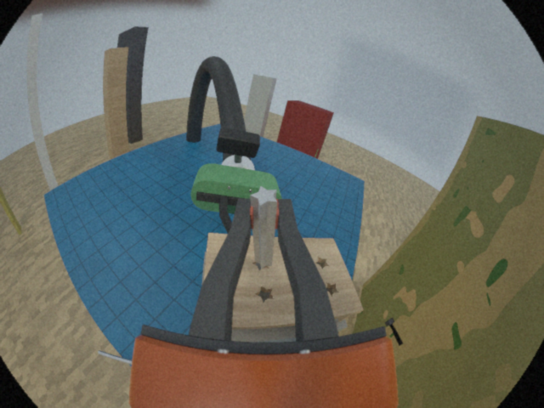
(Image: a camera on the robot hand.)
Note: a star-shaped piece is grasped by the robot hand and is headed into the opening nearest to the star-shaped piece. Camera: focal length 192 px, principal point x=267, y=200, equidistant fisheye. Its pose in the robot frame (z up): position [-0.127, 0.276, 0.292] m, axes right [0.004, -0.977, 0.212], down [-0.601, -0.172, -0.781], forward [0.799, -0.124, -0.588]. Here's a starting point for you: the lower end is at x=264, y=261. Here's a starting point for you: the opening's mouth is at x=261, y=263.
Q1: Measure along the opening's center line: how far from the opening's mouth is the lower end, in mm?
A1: 8.7 mm

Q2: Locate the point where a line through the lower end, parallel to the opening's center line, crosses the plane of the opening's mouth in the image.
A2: x=262, y=265

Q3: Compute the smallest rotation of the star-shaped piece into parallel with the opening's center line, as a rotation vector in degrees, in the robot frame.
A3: [11, 9, 0]

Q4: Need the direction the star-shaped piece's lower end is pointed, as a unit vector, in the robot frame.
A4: [0.15, -0.19, -0.97]

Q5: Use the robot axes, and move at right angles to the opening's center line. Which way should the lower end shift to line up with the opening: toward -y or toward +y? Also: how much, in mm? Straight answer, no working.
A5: 1.6 mm +y

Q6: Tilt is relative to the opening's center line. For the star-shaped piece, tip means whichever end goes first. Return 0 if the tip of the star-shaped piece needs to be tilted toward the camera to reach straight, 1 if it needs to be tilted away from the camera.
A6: 0

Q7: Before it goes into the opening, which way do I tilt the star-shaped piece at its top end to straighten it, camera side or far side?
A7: Far side

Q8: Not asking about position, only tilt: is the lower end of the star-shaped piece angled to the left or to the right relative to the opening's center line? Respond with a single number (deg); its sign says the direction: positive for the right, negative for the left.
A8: 8

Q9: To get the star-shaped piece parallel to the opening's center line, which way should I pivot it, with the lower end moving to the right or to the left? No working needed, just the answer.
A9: Left

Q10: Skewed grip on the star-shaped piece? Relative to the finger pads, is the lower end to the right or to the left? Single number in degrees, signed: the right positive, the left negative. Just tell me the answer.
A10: 0

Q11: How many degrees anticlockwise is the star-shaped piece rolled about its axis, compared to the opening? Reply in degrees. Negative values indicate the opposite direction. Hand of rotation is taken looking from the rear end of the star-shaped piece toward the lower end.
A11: -6
